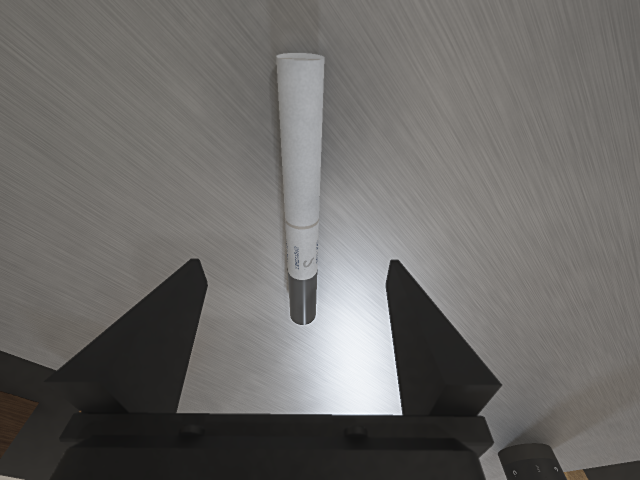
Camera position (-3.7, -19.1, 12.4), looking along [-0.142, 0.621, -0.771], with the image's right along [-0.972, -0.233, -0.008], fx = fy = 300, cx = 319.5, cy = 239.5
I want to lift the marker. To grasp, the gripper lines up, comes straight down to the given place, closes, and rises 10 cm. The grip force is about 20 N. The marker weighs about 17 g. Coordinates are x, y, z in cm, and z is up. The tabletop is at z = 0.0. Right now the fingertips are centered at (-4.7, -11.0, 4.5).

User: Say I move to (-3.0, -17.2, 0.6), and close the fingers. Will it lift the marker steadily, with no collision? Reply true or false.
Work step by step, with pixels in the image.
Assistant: Open fingertips: (188, 58) and (391, 57)
Their height above the table: 0.6 cm
Way in: clear.
The fingers overlap it by 1.0 cm from their tips.
Width at the pads: 1.5 cm
Once gripped, the pads press on it head-on.
Weight: about 17 g
Center of mass: (302, 225), 6.8 cm horizontally from the middle of where it's gripped
The pads can hold that.
Answer: true
